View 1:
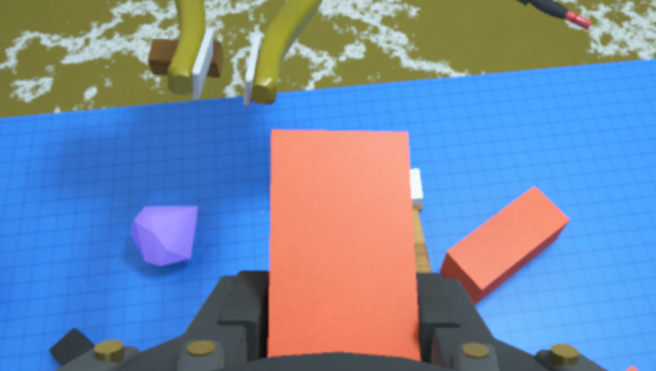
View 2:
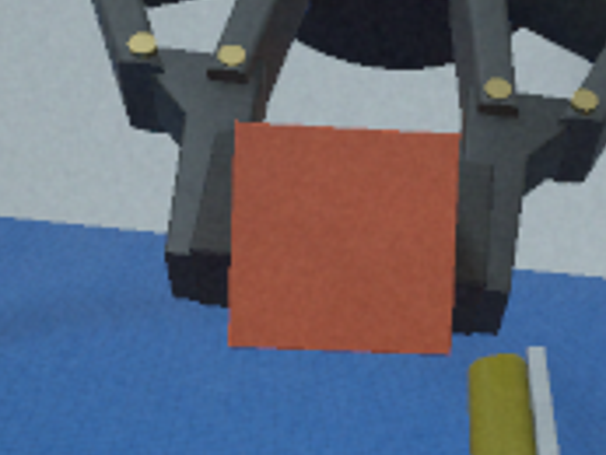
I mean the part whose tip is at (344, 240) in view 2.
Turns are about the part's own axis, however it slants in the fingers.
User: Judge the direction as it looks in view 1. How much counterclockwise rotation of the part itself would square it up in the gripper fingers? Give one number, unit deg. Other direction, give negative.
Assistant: 4
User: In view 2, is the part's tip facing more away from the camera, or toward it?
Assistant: Toward
